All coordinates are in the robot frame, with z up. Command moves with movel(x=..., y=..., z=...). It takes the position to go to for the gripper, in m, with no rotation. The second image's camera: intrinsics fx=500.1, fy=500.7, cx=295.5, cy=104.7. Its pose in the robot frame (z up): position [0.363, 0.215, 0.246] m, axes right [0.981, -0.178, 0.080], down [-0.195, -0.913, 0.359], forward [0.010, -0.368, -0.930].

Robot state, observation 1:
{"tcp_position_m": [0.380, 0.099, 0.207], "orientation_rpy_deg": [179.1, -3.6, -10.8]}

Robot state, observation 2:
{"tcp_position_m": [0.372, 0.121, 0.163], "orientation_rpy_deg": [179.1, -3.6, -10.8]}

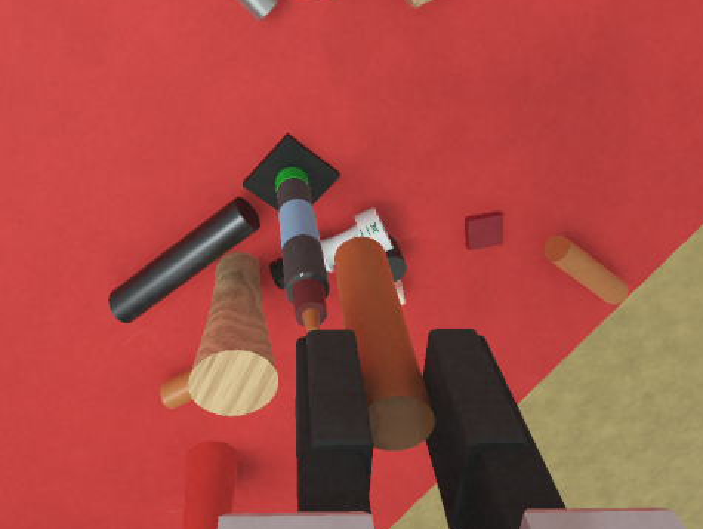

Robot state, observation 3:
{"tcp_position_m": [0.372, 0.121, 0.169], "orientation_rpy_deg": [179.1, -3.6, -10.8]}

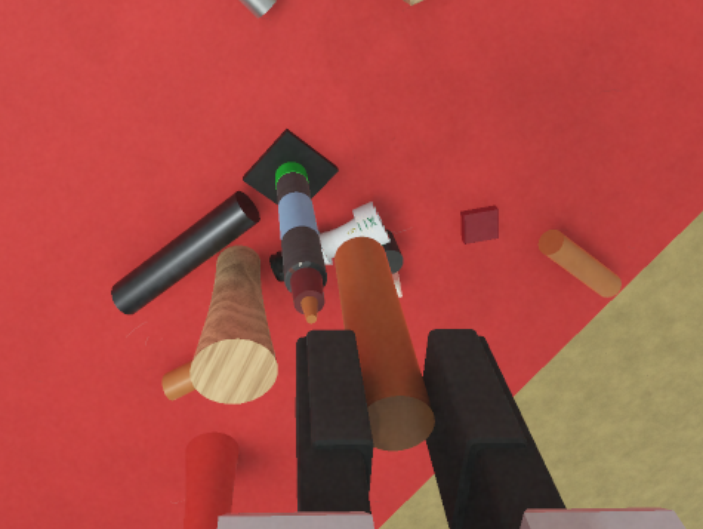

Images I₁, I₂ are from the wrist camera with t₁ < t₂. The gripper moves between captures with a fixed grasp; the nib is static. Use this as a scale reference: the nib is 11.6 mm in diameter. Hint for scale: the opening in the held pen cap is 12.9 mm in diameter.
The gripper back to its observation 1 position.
movel(x=0.380, y=0.099, z=0.207)

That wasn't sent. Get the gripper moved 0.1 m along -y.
movel(x=0.372, y=0.021, z=0.169)

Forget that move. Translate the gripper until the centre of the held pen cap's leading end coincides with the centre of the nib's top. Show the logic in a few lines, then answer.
Now at [0.372, 0.121, 0.169]
Move by [-0.018, -0.025, -0.006]
x: 0.372 - 0.018 = 0.354
y: 0.121 - 0.025 = 0.096
z: 0.169 - 0.006 = 0.163
=> movel(x=0.354, y=0.096, z=0.163)
